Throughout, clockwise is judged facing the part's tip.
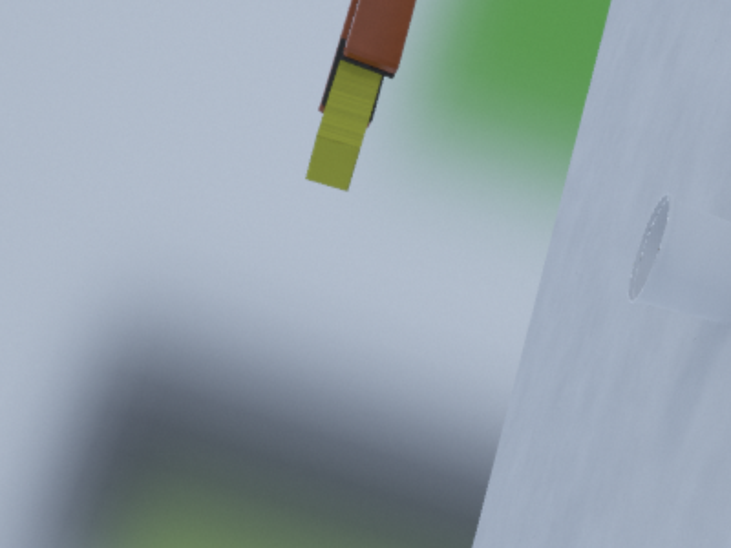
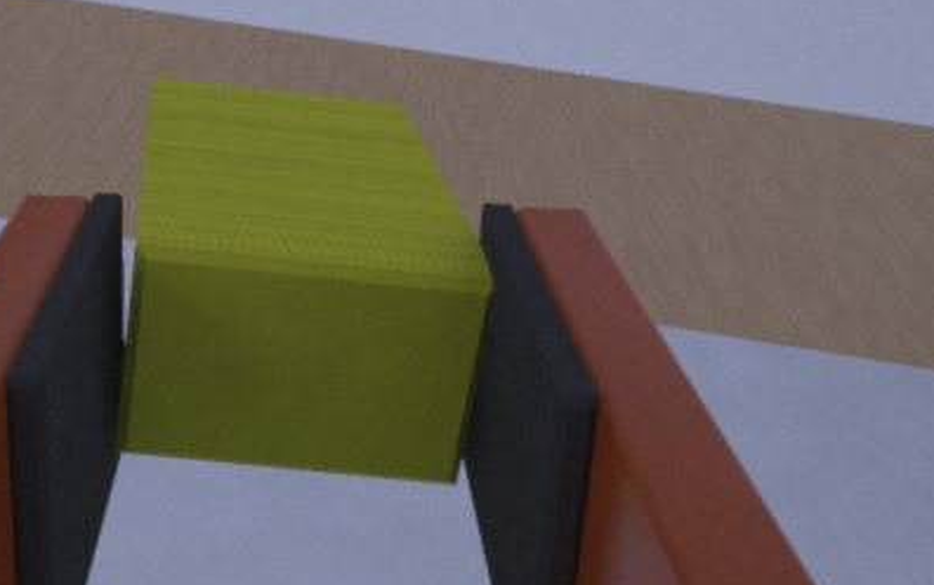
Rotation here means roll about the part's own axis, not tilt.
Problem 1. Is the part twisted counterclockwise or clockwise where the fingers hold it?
Counterclockwise
